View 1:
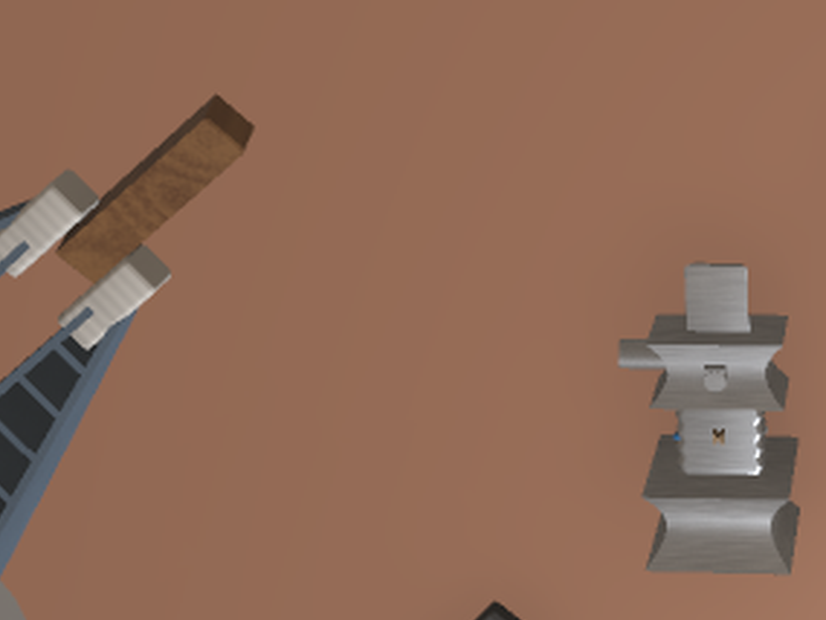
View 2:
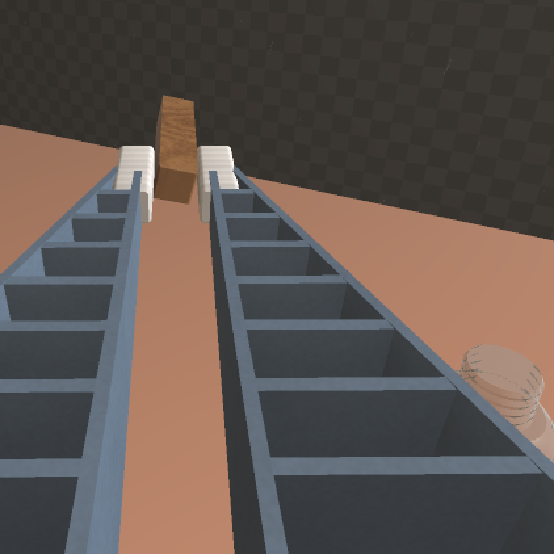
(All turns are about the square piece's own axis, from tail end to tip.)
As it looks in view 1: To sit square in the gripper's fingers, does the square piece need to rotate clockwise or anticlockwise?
clockwise
